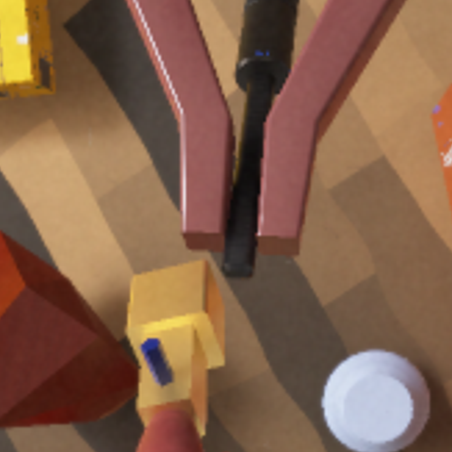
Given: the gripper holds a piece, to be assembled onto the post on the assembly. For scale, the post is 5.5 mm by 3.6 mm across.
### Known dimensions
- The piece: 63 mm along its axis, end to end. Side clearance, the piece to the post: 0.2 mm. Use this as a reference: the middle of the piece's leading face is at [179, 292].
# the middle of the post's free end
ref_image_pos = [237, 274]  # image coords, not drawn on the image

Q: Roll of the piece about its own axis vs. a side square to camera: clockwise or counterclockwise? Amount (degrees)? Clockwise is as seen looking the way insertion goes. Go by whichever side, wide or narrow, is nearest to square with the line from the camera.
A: 20 degrees counterclockwise
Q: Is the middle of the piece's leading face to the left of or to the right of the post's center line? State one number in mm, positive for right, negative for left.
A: -9
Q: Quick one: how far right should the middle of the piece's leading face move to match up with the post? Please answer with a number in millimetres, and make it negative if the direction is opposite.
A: +9
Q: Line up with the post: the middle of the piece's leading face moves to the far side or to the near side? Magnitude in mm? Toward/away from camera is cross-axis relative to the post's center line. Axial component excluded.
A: 5 mm to the near side
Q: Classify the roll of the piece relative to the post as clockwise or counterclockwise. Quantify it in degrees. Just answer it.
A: 15 degrees counterclockwise
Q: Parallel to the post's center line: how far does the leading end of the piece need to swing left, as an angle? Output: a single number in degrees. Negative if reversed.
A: -4
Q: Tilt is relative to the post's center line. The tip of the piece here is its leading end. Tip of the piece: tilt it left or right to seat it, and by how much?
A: Right by 4°
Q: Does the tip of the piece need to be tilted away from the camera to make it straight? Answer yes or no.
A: no
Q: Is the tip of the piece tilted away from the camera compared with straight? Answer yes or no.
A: yes
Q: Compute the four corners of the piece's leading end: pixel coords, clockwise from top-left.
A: [131, 275], [207, 257], [226, 310], [152, 326]
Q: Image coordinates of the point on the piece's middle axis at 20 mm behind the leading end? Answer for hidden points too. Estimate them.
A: [174, 372]
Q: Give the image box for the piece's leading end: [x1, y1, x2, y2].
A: [131, 257, 226, 326]
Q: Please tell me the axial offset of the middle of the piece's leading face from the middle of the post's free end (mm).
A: 1
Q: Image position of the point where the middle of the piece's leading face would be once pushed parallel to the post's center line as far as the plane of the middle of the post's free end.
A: [180, 286]
